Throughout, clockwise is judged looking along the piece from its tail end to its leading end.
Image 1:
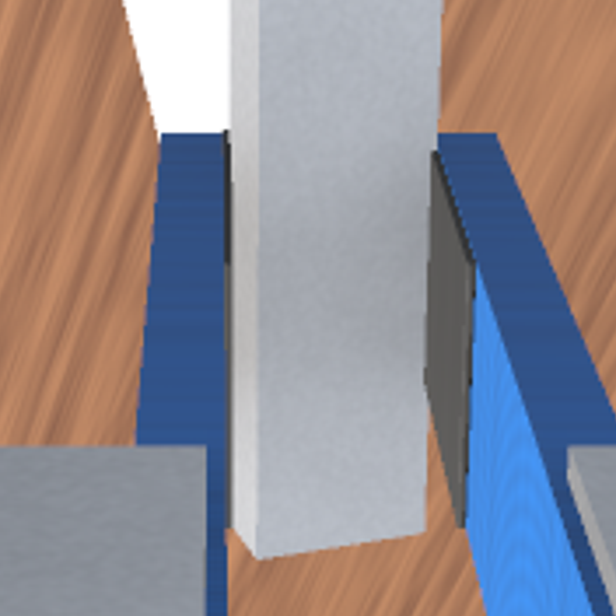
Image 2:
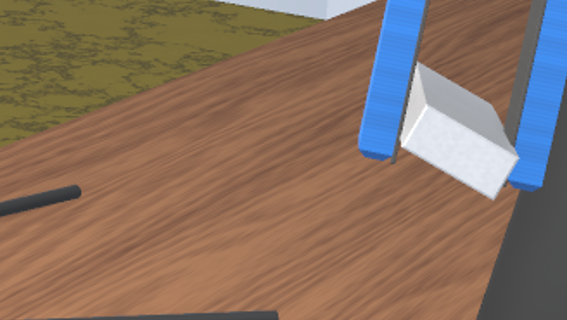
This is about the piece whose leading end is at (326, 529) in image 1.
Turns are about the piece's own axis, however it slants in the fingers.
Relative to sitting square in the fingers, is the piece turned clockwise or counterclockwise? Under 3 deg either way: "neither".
Counterclockwise
